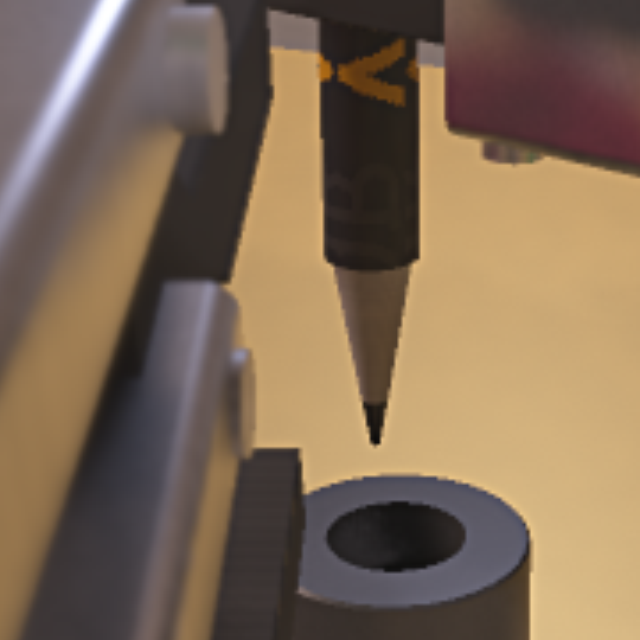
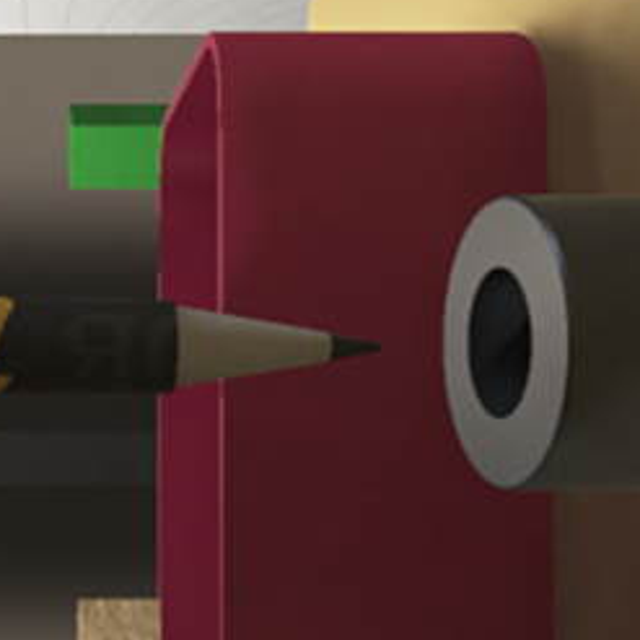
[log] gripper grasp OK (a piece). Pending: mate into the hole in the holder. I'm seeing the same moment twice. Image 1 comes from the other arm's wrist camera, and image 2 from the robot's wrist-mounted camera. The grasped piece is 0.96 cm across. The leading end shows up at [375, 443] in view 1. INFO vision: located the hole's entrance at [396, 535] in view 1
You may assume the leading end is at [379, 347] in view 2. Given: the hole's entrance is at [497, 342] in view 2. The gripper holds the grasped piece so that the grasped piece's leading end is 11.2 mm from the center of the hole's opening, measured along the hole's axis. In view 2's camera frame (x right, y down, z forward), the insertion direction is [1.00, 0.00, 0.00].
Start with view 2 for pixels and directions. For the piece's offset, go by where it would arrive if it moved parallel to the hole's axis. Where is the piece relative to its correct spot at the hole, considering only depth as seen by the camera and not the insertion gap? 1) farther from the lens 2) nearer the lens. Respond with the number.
1
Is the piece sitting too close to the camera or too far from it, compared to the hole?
Too far
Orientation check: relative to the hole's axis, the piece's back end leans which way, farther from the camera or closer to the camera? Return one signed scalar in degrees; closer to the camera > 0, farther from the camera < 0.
0
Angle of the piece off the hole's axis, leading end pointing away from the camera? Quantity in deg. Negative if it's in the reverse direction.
0
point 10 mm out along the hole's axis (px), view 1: [395, 452]
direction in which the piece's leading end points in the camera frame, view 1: [-0.01, 0.93, 0.36]
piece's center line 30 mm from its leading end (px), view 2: [82, 345]
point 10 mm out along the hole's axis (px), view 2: [396, 342]
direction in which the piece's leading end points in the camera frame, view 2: [1.00, 0.01, 0.00]
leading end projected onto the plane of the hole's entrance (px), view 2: [489, 347]
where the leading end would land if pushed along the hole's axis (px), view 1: [377, 536]
